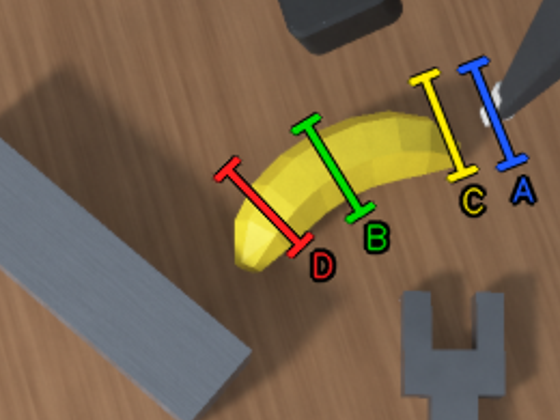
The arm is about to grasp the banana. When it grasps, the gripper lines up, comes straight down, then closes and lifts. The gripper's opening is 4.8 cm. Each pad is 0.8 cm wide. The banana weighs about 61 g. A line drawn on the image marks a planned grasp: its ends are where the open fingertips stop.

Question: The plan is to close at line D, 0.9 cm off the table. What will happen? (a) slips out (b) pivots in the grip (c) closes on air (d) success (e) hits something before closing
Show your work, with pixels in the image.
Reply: Open fingertips: [227, 169] and [300, 245]
Way in: clear.
The fingers overlap it by 1.9 cm from their tips.
Width at the pads: 3.1 cm
Once gripped, the pads press on it about 10° from head-on.
Weight: about 61 g
Center of mass: [336, 174], 3.3 cm horizontally from the middle of where it's gripped
The pads can hold that.
Answer: d
